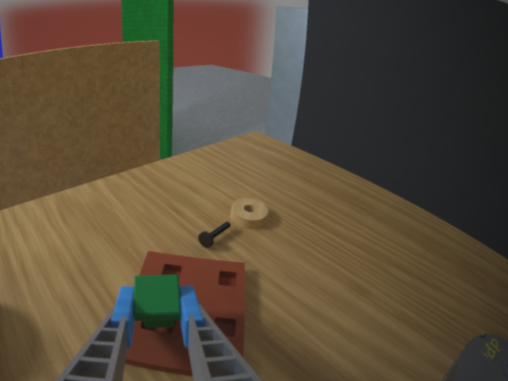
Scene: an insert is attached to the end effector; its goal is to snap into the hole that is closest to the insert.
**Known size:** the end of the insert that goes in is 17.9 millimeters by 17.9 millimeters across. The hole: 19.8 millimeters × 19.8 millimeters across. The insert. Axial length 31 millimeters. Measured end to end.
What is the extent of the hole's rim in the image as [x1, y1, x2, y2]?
[140, 303, 177, 333]
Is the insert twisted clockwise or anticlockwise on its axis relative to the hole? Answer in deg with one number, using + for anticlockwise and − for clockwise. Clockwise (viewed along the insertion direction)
13
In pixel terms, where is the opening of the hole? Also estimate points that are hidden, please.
x=159, y=318
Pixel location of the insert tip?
x=159, y=315
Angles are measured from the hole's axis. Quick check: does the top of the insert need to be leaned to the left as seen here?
No.
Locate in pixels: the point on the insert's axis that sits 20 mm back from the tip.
x=157, y=302
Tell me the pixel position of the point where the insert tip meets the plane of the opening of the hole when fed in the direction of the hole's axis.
x=159, y=317
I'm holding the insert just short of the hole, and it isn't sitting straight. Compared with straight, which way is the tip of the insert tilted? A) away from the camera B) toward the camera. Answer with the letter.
A
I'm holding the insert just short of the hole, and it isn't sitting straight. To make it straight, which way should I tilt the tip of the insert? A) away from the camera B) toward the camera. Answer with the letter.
B
